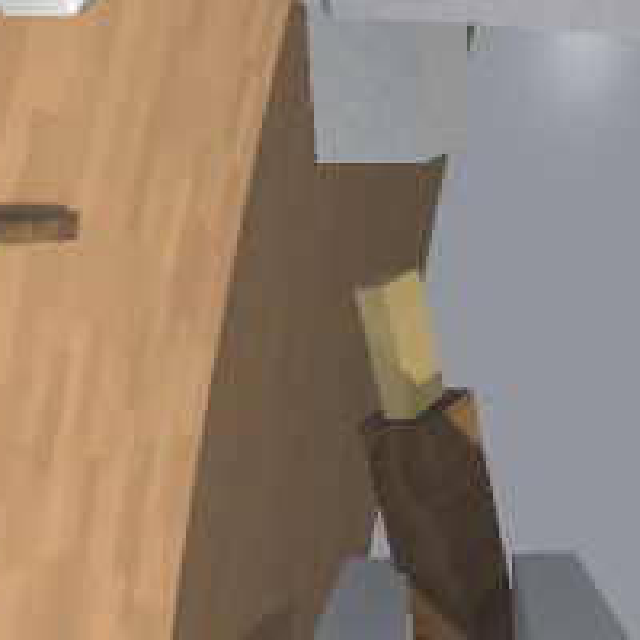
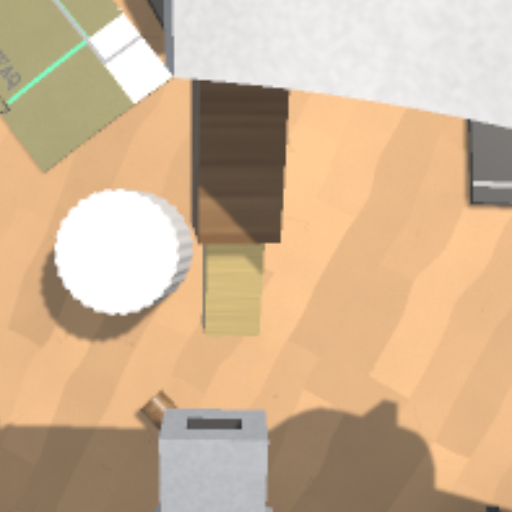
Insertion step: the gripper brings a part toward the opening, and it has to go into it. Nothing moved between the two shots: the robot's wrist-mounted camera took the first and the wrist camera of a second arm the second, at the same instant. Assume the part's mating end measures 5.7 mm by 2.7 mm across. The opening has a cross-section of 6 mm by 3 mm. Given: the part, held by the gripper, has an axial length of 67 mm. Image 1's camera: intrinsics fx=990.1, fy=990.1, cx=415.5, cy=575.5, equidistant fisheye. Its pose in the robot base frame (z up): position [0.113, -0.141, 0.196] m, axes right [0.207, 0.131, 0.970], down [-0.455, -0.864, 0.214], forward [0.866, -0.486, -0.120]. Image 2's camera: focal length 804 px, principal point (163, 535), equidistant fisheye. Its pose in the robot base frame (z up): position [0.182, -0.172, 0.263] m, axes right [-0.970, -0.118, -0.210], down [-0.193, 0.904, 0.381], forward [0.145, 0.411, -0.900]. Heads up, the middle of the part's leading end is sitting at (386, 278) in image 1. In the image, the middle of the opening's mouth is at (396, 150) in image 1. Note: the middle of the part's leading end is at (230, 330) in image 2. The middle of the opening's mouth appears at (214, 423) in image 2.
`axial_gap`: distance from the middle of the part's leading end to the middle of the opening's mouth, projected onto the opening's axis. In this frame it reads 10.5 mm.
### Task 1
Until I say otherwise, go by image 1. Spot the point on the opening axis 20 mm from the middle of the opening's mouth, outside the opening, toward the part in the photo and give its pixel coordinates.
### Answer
(406, 378)

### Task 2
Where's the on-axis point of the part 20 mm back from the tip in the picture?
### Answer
(436, 496)

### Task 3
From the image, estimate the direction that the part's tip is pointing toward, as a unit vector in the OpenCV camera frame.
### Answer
[-0.21, -0.86, -0.46]

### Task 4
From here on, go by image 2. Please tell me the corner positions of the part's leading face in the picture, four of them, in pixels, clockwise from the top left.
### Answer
(201, 325), (254, 324), (259, 335), (205, 337)

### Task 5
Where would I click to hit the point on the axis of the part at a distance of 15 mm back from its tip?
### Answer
(235, 196)

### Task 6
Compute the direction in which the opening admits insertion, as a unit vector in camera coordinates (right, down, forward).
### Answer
[0.02, 0.85, 0.52]

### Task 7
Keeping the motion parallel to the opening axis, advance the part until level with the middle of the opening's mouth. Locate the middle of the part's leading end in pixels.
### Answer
(229, 421)

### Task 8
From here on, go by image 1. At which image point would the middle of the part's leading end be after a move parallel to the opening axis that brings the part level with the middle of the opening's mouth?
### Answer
(380, 153)

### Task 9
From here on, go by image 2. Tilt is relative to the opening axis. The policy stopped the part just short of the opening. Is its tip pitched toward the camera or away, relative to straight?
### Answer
Its tip is pitched away from the camera.

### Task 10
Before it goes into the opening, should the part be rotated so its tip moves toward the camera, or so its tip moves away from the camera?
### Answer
It should be rotated so its tip moves toward the camera.

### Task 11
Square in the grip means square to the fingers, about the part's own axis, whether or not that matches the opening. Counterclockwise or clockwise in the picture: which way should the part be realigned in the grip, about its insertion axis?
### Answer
clockwise

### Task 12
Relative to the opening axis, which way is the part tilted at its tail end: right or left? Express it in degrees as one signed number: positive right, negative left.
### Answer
1.5

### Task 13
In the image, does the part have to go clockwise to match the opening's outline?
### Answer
Yes.

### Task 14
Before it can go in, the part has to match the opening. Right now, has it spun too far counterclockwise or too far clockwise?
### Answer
counterclockwise

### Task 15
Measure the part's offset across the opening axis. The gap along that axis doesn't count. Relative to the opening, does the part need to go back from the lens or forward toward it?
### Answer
Forward toward the lens, 1 mm.

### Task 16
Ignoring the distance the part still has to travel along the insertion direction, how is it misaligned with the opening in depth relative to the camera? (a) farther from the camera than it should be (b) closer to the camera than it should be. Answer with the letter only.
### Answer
a

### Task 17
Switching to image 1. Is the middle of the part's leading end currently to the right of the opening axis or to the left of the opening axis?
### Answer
left
